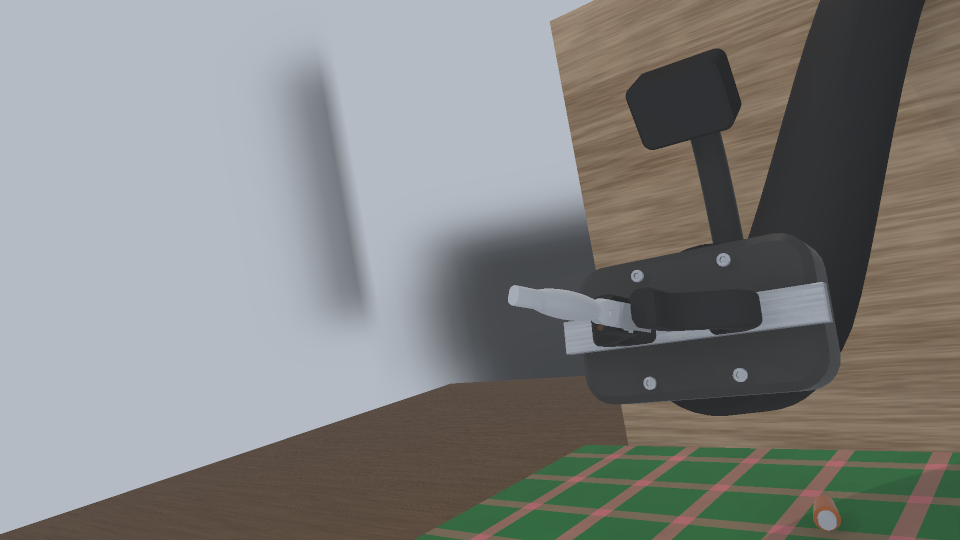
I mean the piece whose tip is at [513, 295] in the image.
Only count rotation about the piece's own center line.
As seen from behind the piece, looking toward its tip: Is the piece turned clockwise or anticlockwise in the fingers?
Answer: anticlockwise

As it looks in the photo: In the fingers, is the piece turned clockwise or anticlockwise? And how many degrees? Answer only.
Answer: 17° clockwise

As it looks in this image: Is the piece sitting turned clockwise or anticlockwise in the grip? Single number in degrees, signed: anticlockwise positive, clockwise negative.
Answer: -17

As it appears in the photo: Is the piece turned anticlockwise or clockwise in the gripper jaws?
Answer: clockwise
